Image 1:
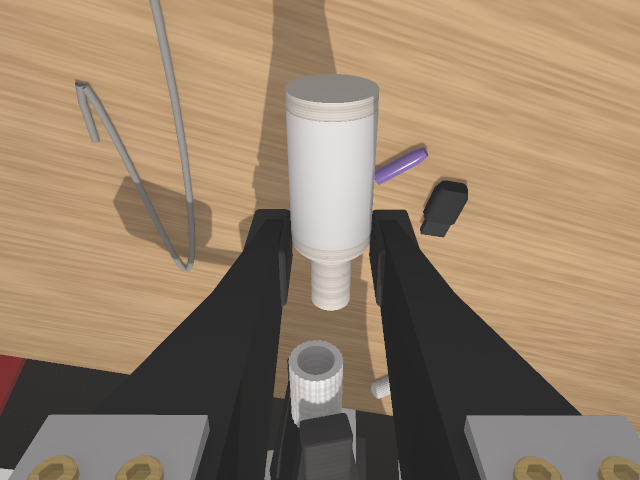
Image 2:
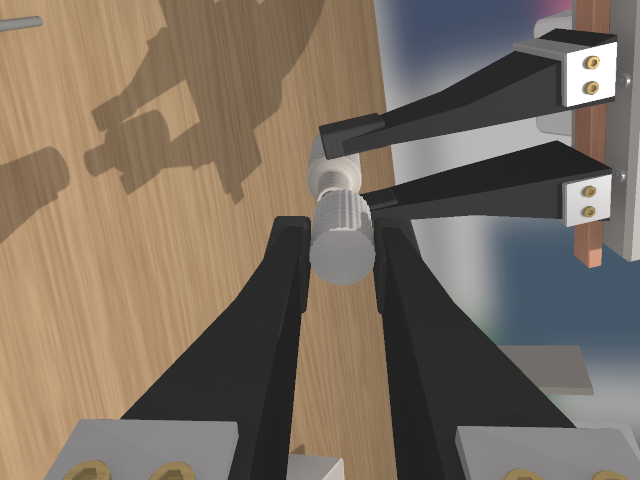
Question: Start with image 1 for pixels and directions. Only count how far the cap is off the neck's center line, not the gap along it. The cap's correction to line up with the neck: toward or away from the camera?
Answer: Away
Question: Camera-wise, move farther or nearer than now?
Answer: Farther
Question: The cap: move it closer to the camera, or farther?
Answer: Farther
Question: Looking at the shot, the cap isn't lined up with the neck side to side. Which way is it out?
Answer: Left
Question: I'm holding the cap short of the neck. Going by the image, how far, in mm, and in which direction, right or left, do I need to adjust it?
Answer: 4.5 mm, right
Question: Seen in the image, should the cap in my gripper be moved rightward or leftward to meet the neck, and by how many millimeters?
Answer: Rightward, 4.5 mm
